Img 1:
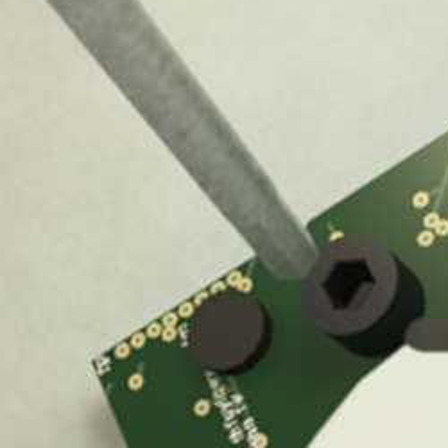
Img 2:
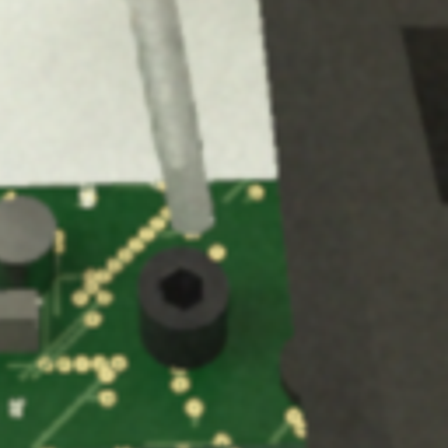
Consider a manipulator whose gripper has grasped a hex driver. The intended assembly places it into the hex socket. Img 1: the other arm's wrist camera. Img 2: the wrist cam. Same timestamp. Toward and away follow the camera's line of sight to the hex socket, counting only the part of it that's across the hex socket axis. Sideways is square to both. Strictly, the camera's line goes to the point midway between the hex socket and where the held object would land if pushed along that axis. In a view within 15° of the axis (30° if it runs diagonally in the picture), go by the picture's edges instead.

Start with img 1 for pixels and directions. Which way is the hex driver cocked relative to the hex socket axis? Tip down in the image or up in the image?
down

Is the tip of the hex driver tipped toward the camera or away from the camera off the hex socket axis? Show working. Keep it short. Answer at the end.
If it were straight, the hex driver would be seen about 34° from end-on
It's seen about 32° from end-on
Its tail end leans 34 - 32 = 2° toward the camera, so its tip points away from the camera
Final answer: away

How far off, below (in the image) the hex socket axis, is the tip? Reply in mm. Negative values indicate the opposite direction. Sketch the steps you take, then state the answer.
Tip at (294, 258), hex socket at (347, 283)
Gap along the axis ≈ 8.8 mm
Pushed straight in, it lands at (341, 297)
Its miss has a component of 14.2 px down in the image
Scale that way ≈ 12.41 px/mm
Offset = 14.2 / 12.41 = 1.1 mm
Final answer: 1.1
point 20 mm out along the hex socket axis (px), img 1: (233, 187)
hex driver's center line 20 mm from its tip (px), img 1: (195, 131)
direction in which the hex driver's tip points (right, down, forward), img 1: [0.23, 0.32, 0.92]
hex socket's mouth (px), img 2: (183, 287)
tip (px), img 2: (192, 218)
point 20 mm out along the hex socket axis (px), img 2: (182, 143)
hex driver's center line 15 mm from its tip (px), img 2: (171, 109)
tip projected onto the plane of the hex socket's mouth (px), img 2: (192, 279)
